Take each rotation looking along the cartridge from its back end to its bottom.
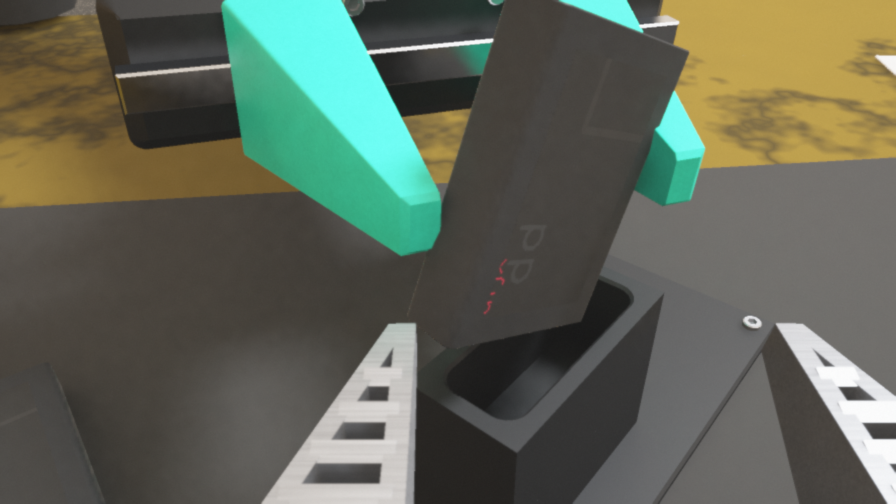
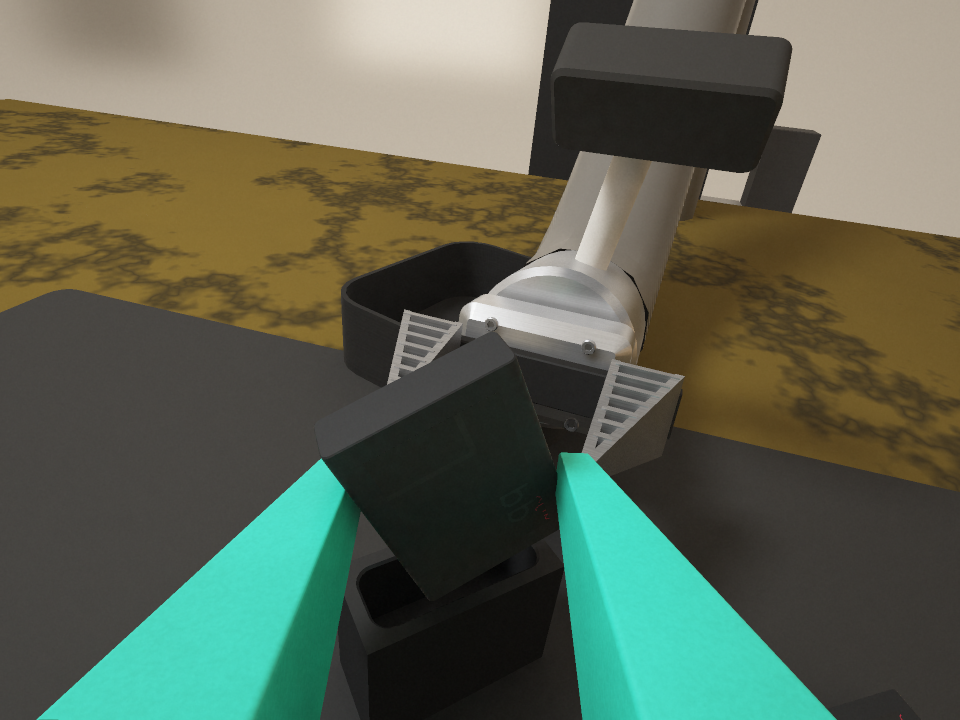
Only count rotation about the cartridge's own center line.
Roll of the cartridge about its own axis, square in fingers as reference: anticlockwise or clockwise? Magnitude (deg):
23° anticlockwise

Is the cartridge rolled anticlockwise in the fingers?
Yes
